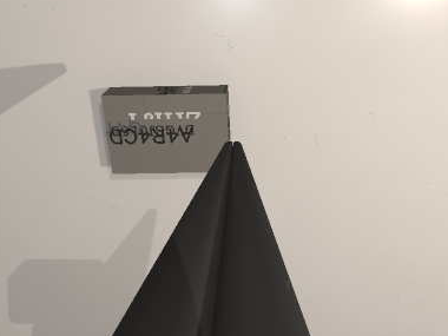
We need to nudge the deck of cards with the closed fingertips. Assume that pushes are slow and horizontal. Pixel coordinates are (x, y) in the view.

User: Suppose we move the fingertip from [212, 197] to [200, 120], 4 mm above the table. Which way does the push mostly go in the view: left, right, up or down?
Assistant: up

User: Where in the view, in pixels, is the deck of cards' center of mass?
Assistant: [169, 129]

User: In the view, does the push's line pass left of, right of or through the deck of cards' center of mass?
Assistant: Right of it

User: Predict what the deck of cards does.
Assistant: It slides, and turns counterclockwise by about 30° (seen from above).
